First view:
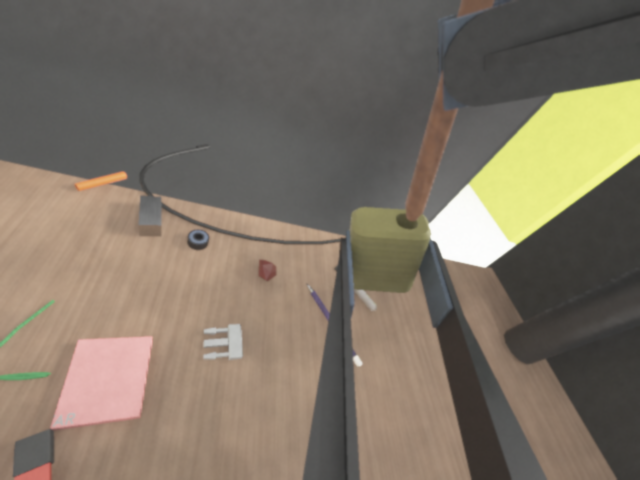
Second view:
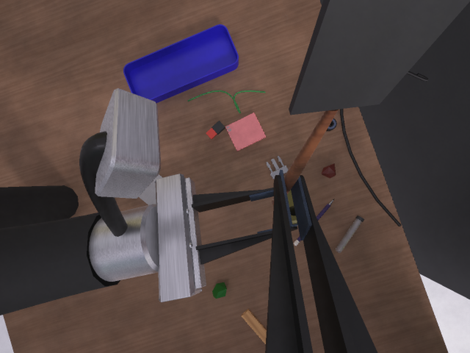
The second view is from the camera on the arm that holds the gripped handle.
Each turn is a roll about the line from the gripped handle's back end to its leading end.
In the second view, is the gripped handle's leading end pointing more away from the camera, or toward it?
away

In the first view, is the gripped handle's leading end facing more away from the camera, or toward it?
away

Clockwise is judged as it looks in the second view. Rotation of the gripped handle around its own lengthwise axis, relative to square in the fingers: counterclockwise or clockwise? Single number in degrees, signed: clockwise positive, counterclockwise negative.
-8

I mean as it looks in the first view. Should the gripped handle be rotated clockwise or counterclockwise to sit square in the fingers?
clockwise

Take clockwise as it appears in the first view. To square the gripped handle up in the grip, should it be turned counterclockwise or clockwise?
clockwise
